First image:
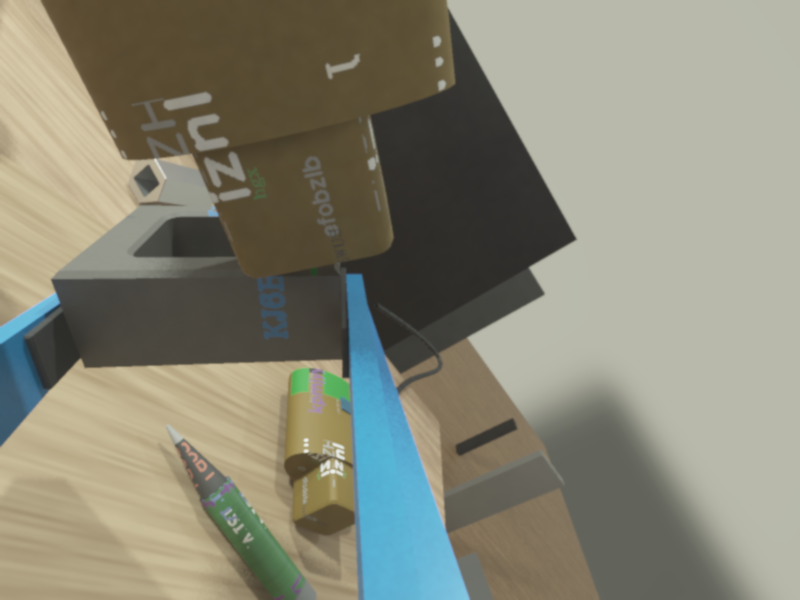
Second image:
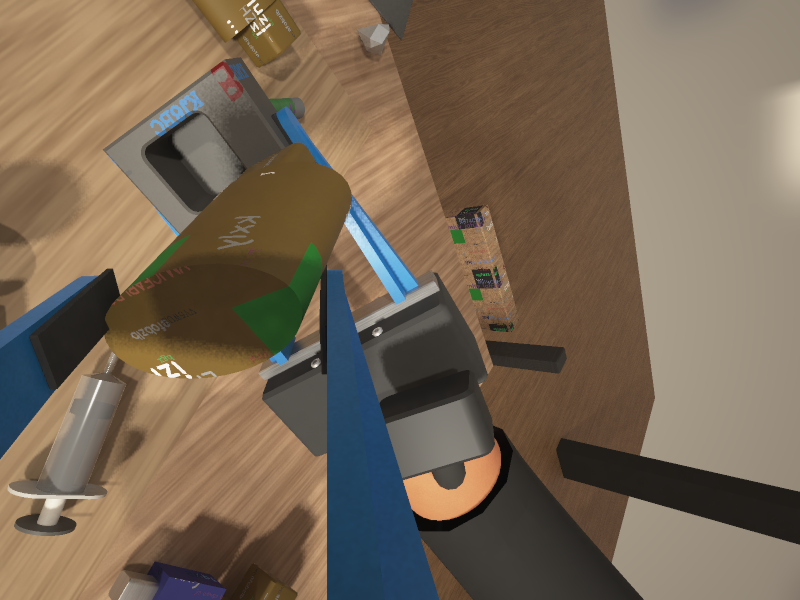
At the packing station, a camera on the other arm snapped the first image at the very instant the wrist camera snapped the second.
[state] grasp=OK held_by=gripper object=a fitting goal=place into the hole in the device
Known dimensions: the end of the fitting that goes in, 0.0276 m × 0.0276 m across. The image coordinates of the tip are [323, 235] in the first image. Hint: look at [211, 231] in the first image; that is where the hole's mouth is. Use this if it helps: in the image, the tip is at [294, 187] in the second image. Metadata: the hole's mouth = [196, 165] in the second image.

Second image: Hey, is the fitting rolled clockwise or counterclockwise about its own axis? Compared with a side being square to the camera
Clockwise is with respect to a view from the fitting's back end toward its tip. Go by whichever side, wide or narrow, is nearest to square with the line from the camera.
Clockwise
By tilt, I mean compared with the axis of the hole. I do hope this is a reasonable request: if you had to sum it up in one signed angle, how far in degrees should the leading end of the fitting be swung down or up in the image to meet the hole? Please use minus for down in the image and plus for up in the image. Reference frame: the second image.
-9°
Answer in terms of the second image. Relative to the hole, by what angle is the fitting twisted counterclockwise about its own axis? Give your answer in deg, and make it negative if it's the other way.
-3
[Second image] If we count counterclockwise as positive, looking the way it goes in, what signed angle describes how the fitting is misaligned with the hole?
-3°
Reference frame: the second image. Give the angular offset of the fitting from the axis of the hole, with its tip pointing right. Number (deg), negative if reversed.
10
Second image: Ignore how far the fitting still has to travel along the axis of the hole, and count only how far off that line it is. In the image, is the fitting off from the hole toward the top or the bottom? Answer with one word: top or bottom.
bottom
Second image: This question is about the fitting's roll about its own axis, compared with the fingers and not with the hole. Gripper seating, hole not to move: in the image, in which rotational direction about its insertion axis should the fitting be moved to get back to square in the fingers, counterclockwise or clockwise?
Clockwise
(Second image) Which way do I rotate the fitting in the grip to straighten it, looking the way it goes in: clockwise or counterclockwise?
clockwise
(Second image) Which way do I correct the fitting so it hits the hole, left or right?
left
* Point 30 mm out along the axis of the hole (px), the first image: [188, 100]
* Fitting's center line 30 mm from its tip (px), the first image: [273, 69]
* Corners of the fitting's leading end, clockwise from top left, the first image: [270, 222], [383, 199], [392, 251], [245, 281]
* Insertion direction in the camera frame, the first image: [-0.04, 0.87, 0.49]
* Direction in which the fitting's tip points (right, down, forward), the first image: [0.19, 0.82, 0.54]
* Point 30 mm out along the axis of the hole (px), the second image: [165, 189]
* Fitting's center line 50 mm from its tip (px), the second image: [240, 265]
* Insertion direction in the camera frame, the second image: [-0.05, -0.51, 0.86]
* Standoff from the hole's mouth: 8.4 mm
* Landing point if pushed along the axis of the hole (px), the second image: [297, 181]
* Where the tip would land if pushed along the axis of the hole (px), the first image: [324, 273]
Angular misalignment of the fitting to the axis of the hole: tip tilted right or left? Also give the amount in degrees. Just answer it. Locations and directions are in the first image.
Right, 14 degrees
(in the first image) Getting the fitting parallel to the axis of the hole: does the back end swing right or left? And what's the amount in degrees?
Right, 14 degrees
